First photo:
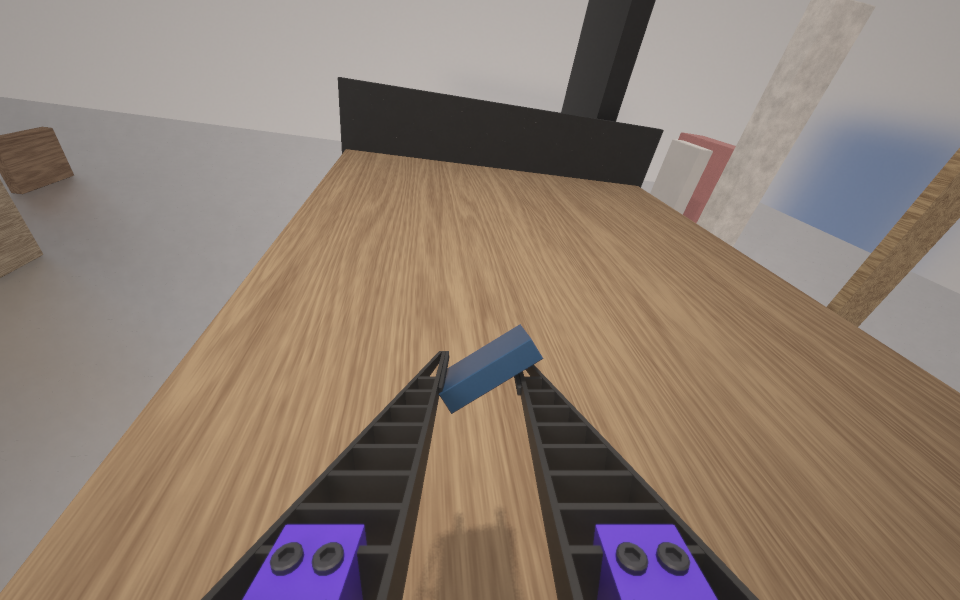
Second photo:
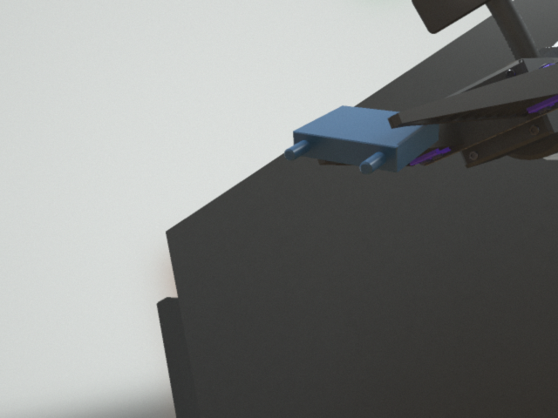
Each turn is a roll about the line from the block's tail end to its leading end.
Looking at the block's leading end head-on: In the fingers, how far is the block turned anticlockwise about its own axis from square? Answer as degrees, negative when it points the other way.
-32
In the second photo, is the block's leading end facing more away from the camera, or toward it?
toward
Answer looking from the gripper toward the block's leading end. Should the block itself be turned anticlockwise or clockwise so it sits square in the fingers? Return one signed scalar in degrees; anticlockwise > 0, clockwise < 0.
-32
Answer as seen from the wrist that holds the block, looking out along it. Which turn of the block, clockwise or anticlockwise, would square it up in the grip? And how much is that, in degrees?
clockwise, 32°
